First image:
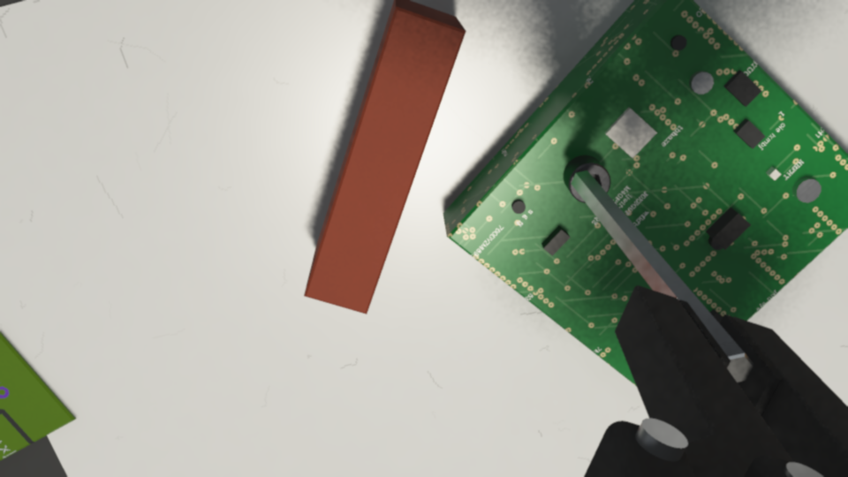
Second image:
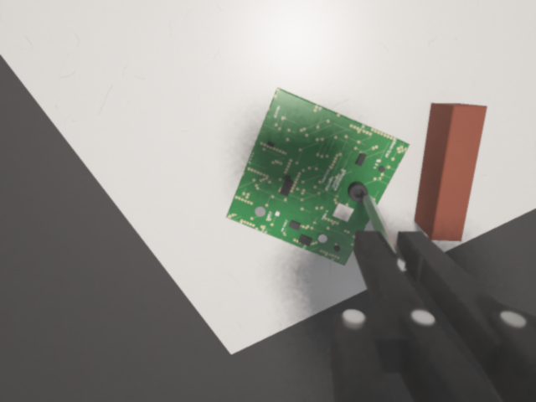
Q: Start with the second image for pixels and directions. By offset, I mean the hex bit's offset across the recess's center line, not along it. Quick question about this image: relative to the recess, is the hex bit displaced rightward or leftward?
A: It's displaced rightward.
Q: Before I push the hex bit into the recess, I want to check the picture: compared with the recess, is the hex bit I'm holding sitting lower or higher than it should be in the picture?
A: lower
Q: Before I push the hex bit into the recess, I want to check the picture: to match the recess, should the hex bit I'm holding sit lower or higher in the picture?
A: higher
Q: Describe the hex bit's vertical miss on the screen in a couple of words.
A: Too far down
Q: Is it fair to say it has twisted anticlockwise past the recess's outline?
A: Yes
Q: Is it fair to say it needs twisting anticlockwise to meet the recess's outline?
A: No
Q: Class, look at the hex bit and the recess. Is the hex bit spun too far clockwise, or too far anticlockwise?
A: anticlockwise
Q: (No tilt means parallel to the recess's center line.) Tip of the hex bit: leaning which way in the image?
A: Right
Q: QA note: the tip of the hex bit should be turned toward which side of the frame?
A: Left
